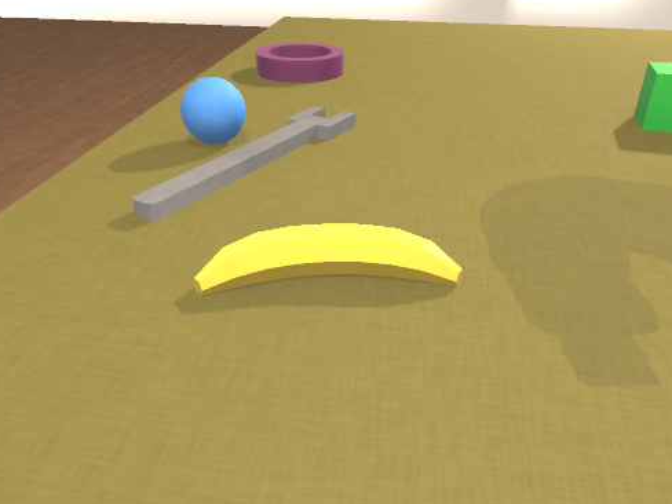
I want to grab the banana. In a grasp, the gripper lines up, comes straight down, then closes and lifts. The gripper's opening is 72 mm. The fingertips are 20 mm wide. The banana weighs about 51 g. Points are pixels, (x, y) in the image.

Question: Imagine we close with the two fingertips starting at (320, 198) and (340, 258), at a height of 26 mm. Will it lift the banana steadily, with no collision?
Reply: No
